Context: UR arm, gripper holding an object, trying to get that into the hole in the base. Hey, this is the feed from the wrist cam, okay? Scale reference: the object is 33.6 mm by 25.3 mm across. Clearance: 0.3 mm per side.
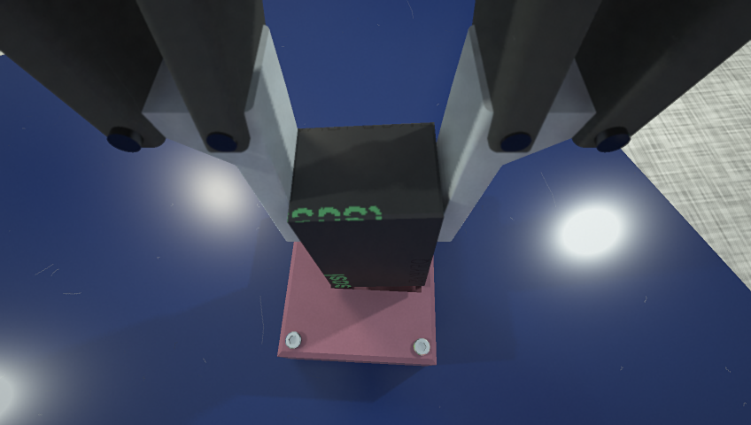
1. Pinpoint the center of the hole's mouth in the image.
(377, 257)

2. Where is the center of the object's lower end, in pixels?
(377, 253)

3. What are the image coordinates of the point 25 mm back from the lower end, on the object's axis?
(373, 228)

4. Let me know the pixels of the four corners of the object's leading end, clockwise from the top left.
(337, 226), (418, 224), (422, 284), (334, 285)

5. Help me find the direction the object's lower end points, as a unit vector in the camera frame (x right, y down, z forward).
[0.07, 0.44, 0.89]

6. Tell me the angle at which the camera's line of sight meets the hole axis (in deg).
17°

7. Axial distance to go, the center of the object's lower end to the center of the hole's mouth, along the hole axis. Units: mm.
4 mm

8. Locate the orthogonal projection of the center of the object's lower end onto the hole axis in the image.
(377, 253)

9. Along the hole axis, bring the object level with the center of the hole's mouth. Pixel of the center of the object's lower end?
(377, 257)

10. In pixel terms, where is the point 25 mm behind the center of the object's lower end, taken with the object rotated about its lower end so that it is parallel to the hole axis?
(379, 230)

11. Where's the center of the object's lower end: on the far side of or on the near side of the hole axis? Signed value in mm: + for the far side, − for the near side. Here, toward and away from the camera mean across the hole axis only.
0

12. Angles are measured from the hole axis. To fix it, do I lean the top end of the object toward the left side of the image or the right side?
Right side

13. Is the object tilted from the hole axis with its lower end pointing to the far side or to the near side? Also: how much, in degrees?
near side, 1°

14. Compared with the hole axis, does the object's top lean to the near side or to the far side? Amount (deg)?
far side, 1°

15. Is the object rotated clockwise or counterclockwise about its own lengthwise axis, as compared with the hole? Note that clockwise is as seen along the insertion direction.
counterclockwise

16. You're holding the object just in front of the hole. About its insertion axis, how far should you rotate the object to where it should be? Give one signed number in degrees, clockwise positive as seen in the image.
+3°
